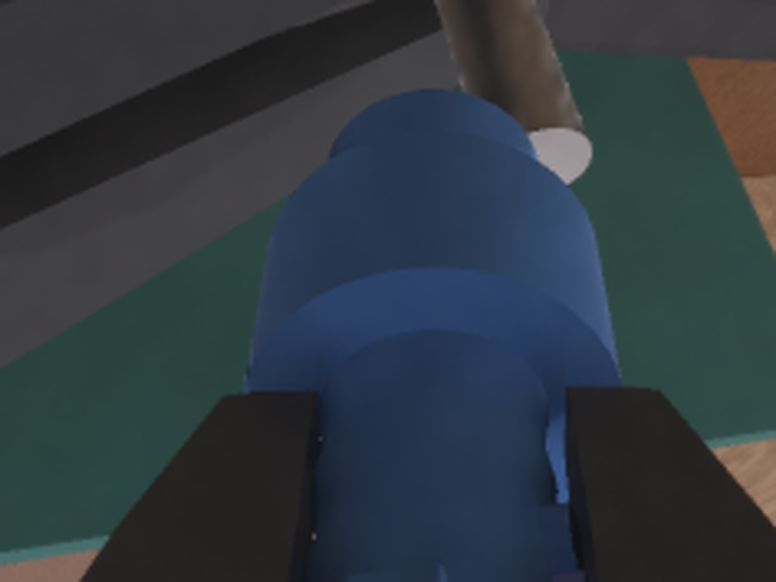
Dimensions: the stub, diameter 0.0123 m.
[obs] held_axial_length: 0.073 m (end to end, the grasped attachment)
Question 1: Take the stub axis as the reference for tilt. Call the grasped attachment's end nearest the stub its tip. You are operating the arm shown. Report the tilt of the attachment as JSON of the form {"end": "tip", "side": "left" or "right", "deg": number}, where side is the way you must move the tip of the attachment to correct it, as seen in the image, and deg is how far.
{"end": "tip", "side": "left", "deg": 8}

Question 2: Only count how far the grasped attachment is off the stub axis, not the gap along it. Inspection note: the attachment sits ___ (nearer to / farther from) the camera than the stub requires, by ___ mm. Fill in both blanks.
Nearer to, 9 mm

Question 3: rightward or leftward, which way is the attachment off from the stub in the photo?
leftward

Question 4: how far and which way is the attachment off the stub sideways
12 mm left

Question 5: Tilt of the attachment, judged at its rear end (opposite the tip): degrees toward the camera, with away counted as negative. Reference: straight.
20°

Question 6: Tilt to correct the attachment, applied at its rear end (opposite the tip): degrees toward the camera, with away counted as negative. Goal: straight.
-20°

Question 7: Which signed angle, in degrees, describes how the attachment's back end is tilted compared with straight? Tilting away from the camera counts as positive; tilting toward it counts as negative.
-20°
